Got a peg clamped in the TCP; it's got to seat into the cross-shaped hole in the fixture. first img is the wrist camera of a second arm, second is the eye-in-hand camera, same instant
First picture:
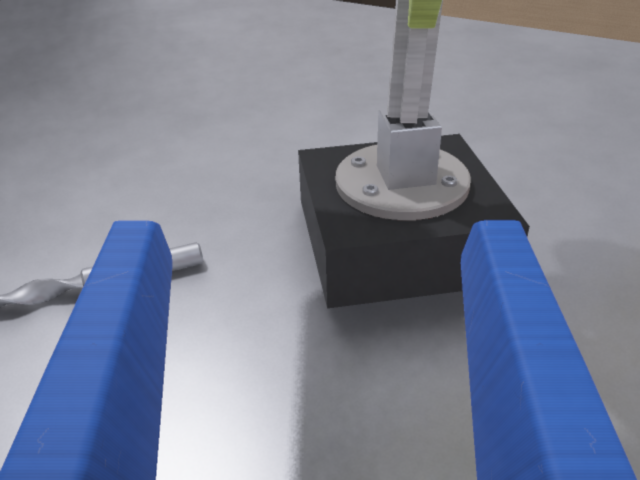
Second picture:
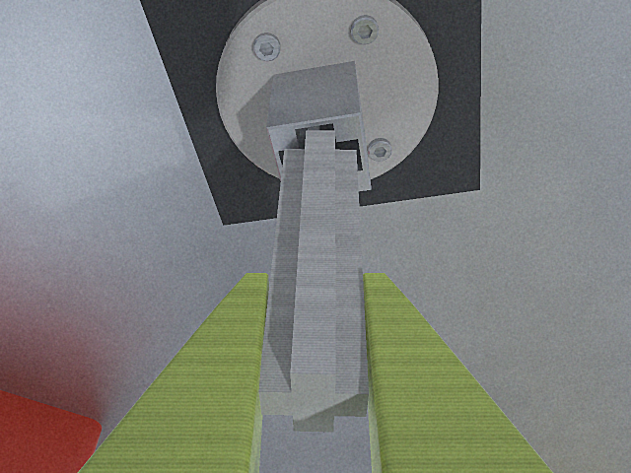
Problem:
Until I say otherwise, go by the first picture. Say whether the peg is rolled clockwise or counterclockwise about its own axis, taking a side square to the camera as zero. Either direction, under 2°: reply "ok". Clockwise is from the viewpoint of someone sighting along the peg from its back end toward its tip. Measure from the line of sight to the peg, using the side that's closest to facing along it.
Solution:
counterclockwise
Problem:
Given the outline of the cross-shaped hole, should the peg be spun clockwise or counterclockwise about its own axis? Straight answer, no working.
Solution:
counterclockwise
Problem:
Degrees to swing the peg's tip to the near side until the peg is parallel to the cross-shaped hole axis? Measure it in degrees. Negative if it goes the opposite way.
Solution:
1
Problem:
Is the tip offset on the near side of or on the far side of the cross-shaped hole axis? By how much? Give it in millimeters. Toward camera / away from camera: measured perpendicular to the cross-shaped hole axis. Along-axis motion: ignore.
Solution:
0 mm
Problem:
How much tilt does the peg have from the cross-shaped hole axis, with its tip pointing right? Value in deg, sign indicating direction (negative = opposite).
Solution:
-2
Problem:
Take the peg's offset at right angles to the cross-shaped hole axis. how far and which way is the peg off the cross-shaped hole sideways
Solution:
1 mm left
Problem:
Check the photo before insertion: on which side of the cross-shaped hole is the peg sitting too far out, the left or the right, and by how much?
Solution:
The left, 1 mm
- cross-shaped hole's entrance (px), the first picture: [409, 117]
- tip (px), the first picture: [406, 114]
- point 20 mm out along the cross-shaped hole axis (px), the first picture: [412, 66]
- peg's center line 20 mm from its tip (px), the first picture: [412, 62]
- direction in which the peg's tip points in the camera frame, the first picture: [-0.01, 0.79, 0.61]
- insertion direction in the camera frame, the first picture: [0.03, 0.80, 0.60]
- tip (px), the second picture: [320, 160]
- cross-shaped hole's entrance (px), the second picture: [321, 160]
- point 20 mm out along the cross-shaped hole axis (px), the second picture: [321, 220]
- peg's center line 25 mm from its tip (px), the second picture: [317, 243]
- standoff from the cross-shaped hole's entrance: 2 mm
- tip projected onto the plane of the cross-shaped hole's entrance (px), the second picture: [320, 156]
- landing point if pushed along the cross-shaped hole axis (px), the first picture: [406, 117]
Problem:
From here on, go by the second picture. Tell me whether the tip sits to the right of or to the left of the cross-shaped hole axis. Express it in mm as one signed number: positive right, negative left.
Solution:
0
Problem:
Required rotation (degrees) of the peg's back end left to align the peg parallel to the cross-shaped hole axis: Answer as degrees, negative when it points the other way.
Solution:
-1
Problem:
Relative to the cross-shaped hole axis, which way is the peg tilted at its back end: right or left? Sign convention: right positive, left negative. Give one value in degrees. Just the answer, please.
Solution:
-1
